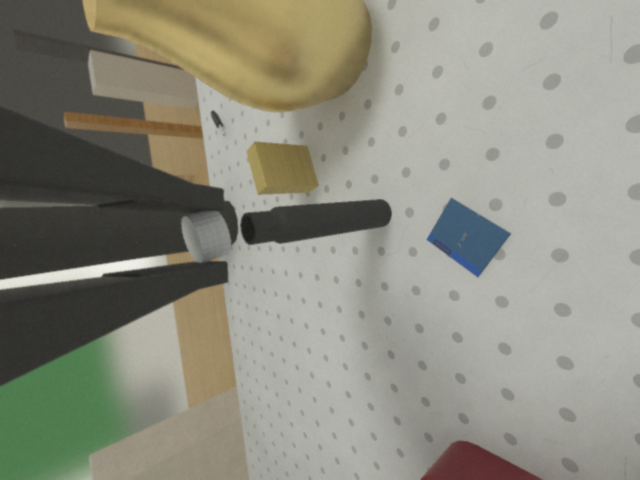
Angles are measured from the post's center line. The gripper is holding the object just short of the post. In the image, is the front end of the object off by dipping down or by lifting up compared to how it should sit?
up
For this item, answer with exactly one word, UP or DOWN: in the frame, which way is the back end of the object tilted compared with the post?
DOWN
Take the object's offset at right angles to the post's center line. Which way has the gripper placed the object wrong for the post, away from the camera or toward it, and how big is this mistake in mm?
Away from the camera, 1.8 mm.
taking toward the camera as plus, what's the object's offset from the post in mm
-1.8 mm
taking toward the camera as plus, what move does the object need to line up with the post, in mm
+1.8 mm
